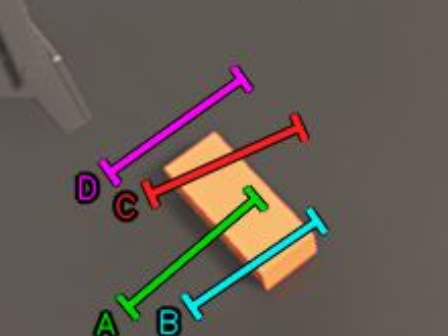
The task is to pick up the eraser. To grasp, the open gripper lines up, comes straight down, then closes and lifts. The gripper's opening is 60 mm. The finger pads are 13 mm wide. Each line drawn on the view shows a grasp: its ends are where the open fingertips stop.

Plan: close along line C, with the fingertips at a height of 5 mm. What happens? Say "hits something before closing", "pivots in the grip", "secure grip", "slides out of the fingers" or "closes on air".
secure grip
